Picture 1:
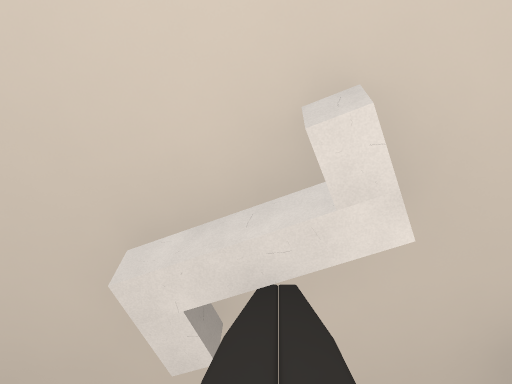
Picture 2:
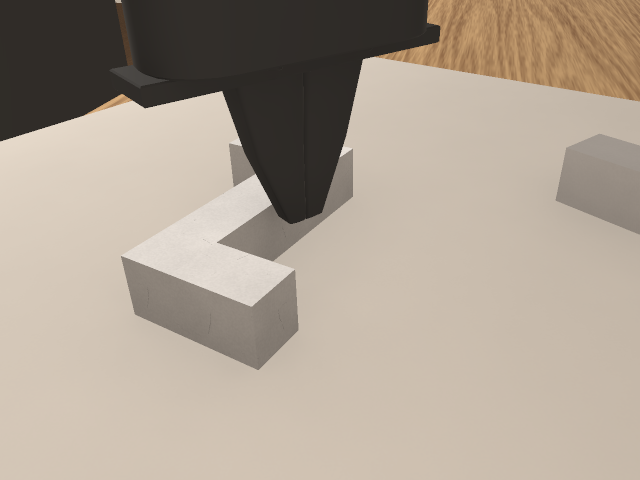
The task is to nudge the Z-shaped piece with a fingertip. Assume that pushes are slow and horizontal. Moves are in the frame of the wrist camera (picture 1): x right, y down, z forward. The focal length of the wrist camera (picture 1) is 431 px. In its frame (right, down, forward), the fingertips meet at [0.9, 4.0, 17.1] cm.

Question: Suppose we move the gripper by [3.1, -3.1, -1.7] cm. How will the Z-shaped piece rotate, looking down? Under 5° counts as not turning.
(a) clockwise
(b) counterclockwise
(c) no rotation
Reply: b
